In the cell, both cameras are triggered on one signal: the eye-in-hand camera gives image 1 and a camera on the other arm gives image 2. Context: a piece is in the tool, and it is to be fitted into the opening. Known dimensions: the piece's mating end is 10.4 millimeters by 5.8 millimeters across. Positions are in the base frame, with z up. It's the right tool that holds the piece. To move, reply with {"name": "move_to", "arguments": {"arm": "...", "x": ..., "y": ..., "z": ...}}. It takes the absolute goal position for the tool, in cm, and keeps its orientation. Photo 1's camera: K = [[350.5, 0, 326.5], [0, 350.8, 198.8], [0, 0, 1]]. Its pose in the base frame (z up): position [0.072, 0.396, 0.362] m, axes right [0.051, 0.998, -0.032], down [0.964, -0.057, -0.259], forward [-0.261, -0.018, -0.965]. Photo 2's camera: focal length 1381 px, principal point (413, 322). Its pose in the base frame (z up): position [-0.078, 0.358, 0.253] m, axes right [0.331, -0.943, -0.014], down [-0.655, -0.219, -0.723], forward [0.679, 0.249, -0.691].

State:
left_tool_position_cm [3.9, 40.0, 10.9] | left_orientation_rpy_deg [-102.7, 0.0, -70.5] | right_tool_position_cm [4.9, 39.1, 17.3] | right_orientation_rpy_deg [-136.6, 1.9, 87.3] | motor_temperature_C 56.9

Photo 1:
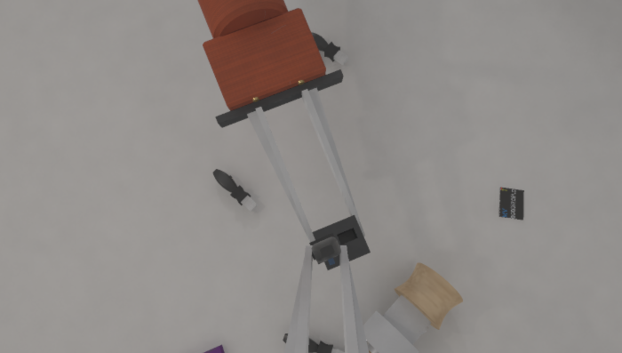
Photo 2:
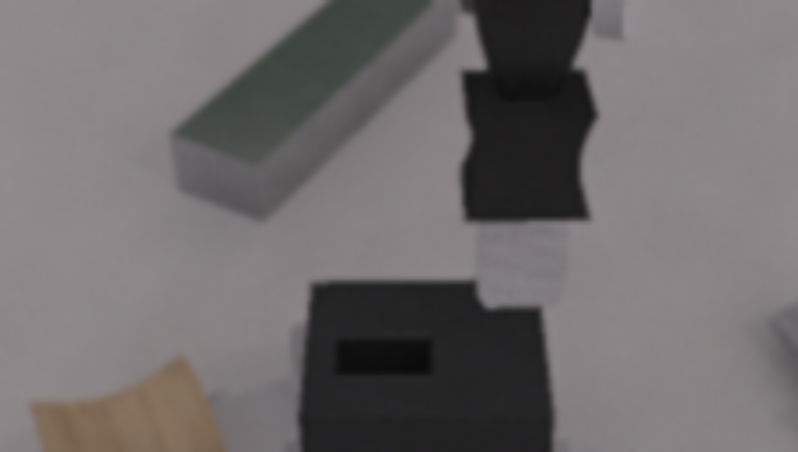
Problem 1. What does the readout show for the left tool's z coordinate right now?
10.9
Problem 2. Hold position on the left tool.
{"name": "move_to", "arguments": {"arm": "left", "x": 3.9, "y": 40.0, "z": 10.9}}
